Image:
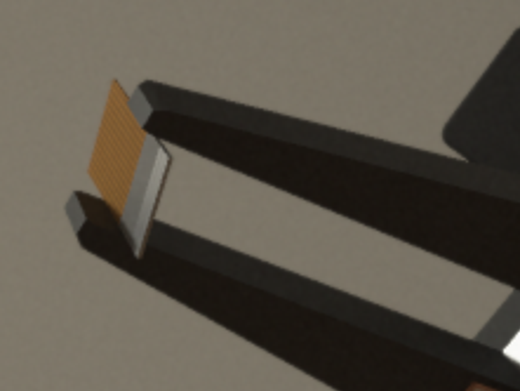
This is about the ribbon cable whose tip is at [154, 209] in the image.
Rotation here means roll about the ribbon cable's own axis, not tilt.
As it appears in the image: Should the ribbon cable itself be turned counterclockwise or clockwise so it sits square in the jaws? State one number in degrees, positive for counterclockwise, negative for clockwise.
-16

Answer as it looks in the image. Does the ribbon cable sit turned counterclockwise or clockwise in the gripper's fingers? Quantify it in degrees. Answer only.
16 deg counterclockwise

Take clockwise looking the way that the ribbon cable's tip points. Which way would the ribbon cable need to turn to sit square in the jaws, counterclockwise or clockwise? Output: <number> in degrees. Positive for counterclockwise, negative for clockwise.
16

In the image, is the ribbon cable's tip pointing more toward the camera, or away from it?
Toward
